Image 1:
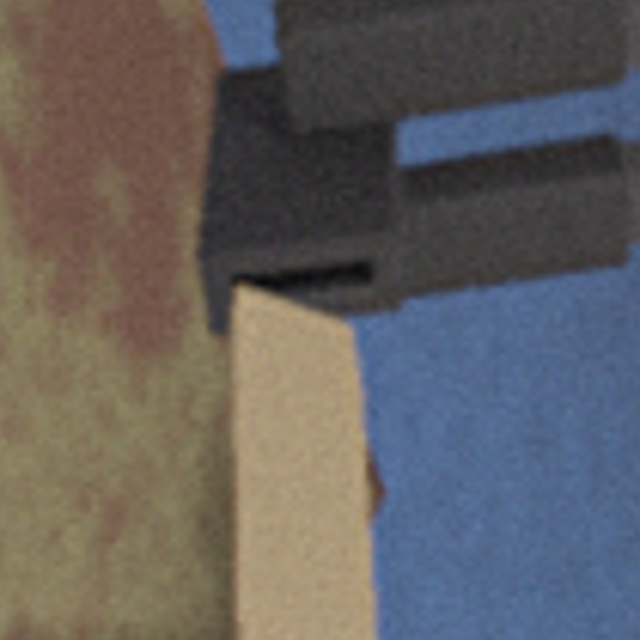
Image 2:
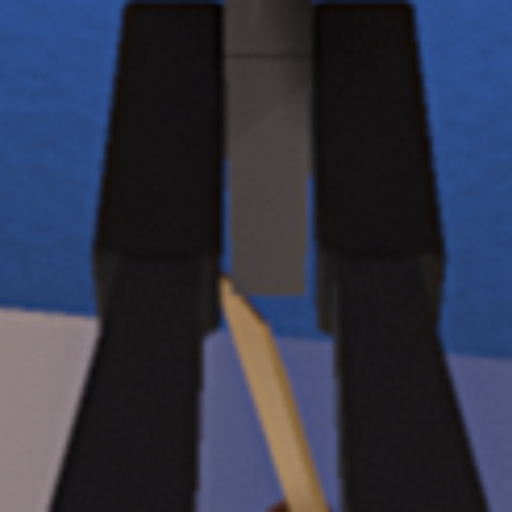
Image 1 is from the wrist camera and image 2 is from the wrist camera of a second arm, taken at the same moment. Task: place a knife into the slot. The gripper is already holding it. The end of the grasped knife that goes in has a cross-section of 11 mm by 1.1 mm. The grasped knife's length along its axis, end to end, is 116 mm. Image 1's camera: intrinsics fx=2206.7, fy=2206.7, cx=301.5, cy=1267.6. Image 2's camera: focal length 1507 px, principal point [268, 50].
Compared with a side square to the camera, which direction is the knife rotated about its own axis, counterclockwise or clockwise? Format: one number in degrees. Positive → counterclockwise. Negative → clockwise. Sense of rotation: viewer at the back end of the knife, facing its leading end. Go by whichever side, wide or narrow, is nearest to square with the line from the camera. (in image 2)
-17
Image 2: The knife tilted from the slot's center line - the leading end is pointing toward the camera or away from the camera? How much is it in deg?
away, 1°
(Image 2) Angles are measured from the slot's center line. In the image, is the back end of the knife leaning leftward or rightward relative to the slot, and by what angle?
Rightward, 11°
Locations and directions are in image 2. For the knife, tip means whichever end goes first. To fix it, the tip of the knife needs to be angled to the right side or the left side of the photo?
It needs to be angled to the right side.
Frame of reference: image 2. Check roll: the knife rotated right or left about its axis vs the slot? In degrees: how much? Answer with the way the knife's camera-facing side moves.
right, 31°
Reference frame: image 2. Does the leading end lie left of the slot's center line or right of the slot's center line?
left
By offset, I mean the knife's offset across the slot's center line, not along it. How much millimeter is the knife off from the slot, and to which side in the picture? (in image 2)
3.0 mm to the left
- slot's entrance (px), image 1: [300, 284]
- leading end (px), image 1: [293, 308]
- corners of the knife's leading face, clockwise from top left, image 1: [237, 285], [351, 325], [348, 330], [234, 291]
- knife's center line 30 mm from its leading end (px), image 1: [303, 574]
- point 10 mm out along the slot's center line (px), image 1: [297, 343]
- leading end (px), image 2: [239, 293]
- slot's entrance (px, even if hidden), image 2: [268, 228]
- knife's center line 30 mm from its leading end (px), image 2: [292, 459]
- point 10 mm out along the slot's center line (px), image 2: [268, 292]
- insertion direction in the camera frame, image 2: [0.00, -0.74, -0.67]
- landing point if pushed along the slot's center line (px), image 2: [238, 228]
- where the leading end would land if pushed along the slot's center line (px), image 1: [296, 249]
